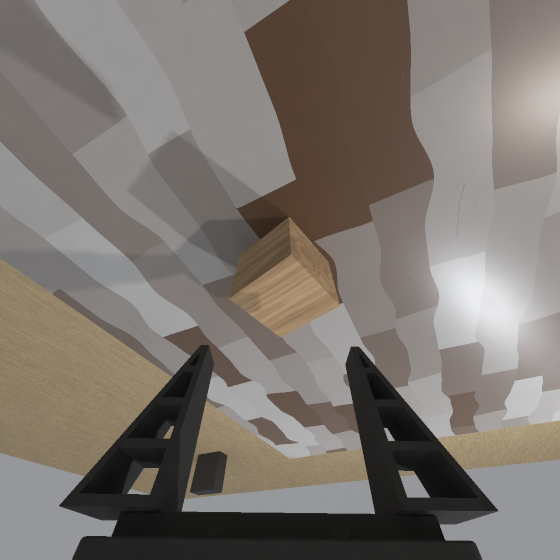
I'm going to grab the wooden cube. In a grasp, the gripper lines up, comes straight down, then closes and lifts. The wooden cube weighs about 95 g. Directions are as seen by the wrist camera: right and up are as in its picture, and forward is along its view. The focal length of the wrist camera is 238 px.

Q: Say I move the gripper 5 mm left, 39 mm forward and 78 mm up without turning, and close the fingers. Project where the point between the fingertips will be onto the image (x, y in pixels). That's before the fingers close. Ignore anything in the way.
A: (271, 223)

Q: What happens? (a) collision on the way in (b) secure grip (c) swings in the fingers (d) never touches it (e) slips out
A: e

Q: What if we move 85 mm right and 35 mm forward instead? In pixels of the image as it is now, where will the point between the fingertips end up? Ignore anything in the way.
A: (406, 338)

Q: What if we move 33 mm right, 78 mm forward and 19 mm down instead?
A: (318, 347)

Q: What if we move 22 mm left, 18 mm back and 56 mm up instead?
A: (229, 241)

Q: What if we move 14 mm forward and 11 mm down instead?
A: (279, 366)

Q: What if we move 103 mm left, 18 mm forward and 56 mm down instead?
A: (107, 439)

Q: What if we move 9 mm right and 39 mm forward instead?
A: (292, 337)

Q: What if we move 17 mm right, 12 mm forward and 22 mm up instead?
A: (309, 310)

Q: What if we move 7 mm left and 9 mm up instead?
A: (265, 338)
